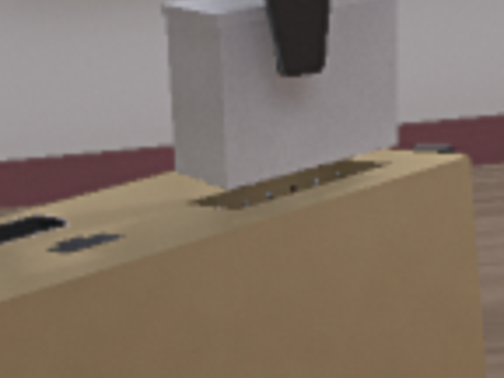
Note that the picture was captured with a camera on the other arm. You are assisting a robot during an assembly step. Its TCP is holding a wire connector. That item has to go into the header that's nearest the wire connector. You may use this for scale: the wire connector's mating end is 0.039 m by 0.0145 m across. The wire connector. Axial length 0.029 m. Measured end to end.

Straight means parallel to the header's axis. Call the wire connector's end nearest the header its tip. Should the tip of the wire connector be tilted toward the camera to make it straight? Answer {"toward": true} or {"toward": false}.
{"toward": true}

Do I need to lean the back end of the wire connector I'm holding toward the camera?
No.

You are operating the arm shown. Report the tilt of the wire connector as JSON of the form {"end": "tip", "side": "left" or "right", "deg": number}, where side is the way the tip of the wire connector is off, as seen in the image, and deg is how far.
{"end": "tip", "side": "left", "deg": 4}

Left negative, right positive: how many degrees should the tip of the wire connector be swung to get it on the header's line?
4°
